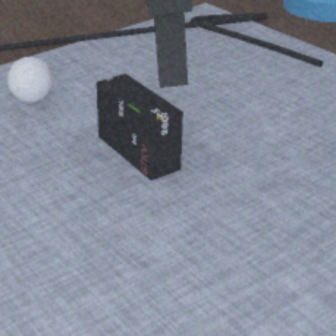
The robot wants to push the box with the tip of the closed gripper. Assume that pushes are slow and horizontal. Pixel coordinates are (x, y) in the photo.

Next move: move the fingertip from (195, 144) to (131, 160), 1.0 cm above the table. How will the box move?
It slides, and turns clockwise by about 60° (seen from above).
